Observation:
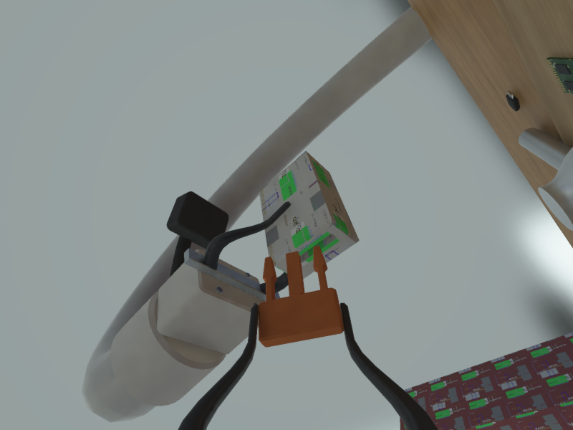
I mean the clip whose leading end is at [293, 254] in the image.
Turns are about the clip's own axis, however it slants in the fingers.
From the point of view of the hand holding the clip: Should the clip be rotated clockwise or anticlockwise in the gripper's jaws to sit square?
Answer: clockwise
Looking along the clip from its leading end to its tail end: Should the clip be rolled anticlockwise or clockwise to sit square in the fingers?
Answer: anticlockwise
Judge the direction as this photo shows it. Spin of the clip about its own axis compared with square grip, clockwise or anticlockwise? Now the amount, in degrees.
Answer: anticlockwise, 14 deg
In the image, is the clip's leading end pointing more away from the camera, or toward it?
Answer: away
